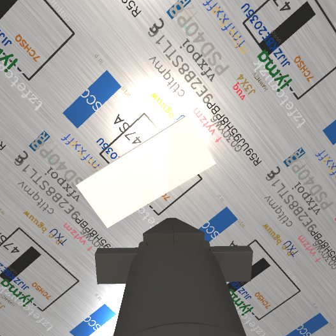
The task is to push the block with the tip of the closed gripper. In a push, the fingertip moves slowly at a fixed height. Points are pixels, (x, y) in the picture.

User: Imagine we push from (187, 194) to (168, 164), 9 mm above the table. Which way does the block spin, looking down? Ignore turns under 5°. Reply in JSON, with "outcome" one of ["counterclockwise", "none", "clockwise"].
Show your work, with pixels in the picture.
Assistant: In the picture, it goes mostly up.
The center of mass is at (147, 170).
The push's line passes right of the center of mass.
Pushing up, right of the center of mass, turns it counterclockwise.
Answer: {"outcome": "counterclockwise"}
